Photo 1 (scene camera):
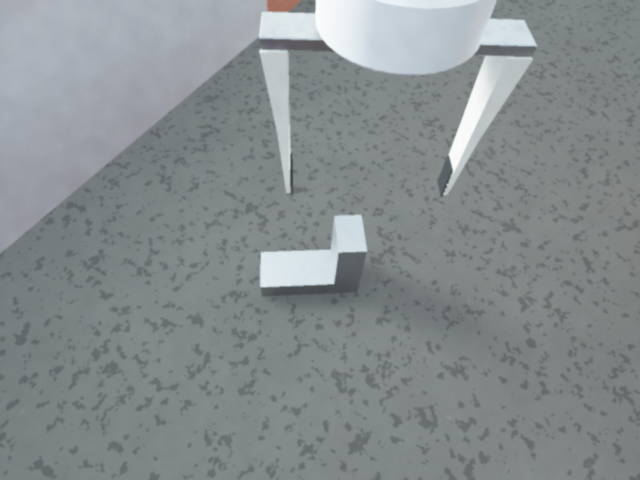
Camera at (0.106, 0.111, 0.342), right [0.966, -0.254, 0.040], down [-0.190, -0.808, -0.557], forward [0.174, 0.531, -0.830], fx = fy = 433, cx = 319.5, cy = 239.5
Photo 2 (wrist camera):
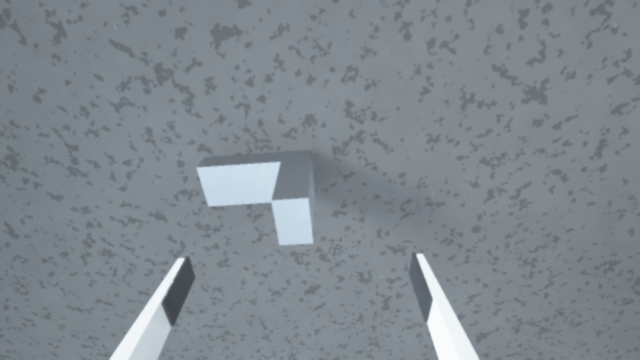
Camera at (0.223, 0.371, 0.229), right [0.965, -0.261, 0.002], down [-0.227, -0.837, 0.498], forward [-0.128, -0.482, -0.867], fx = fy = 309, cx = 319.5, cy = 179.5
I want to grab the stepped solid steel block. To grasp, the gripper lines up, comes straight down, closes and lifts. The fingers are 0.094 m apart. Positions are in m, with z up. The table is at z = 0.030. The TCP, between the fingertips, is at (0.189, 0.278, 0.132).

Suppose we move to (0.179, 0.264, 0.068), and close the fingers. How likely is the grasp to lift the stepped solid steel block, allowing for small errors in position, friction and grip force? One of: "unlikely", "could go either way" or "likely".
likely

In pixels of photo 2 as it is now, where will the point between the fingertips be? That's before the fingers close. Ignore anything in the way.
(297, 209)
